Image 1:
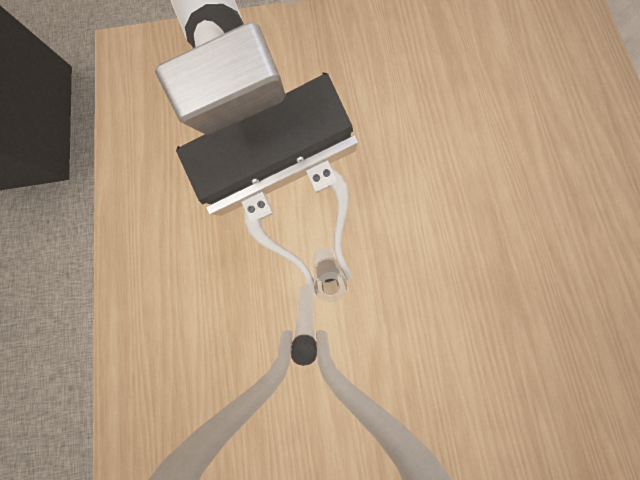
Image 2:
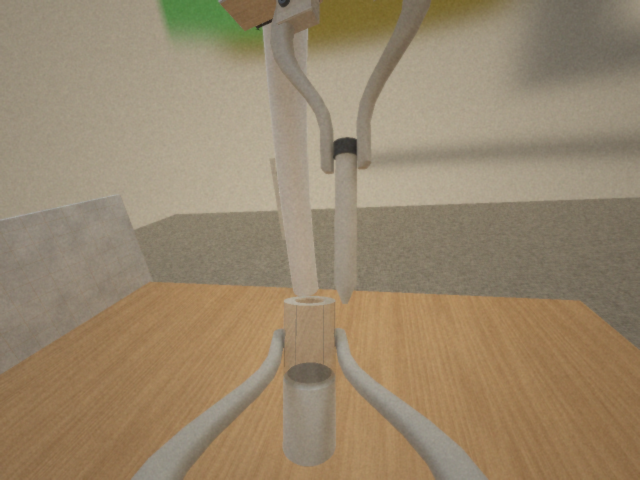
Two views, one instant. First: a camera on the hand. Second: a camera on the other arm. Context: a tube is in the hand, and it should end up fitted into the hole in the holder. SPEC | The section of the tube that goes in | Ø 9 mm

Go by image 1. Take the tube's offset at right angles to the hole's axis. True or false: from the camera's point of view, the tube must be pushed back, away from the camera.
True
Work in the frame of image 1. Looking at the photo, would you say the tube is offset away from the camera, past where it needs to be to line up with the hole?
No
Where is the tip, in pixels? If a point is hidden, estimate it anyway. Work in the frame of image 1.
(306, 285)
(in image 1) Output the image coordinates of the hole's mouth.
(330, 287)
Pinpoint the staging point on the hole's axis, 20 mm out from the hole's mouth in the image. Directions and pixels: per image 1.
(333, 302)
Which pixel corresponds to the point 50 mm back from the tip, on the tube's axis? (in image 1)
(304, 331)
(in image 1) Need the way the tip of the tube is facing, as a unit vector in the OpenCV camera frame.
[-0.04, -0.26, 0.97]
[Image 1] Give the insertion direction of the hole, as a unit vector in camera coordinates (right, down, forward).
[-0.05, -0.25, 0.97]
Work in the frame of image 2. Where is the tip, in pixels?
(345, 303)
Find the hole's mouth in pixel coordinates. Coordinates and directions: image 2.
(309, 300)
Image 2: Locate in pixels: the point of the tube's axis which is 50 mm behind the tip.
(346, 179)
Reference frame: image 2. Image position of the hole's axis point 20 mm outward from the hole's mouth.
(309, 253)
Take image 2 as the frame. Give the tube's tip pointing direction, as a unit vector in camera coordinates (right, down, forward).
[-0.01, 1.00, -0.06]
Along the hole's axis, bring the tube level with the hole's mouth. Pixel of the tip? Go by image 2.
(345, 303)
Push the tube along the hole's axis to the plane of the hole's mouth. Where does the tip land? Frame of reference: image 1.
(306, 285)
